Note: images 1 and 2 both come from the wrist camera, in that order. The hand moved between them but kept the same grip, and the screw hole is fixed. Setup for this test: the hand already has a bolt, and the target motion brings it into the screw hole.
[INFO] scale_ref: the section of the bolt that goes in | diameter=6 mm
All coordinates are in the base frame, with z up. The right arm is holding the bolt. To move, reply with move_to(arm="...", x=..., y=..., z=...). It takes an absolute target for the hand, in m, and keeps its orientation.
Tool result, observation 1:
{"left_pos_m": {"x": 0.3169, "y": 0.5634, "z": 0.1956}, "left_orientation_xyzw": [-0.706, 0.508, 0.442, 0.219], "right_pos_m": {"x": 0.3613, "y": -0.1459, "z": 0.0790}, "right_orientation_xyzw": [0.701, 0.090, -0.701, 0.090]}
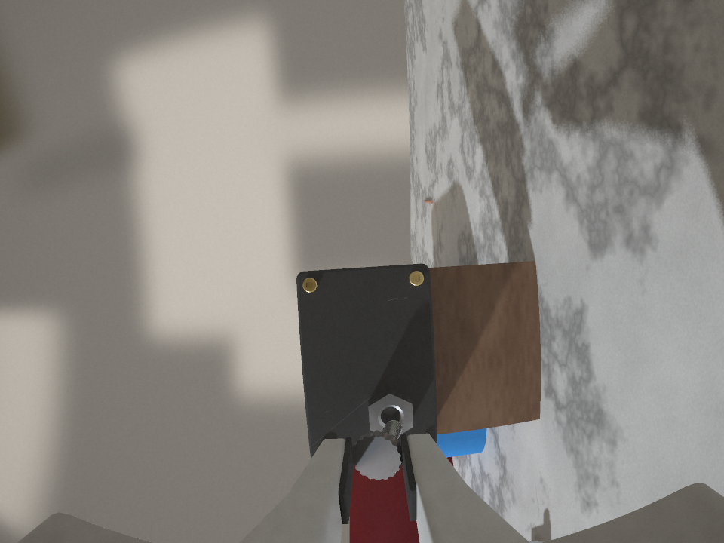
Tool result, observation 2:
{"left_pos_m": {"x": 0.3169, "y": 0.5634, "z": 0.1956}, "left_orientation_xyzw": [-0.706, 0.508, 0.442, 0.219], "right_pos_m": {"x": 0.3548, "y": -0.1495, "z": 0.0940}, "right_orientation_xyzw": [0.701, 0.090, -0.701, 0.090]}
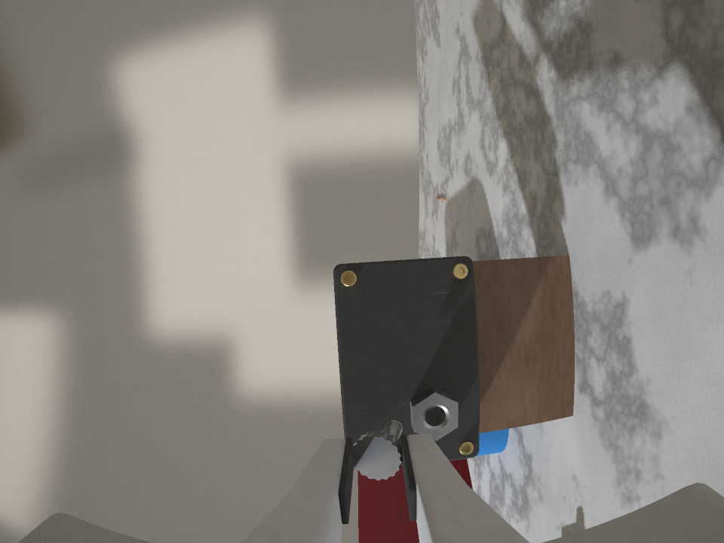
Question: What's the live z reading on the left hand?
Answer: 0.1956 m

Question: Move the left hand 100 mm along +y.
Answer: move_to(arm="left", x=0.3169, y=0.6634, z=0.1956)
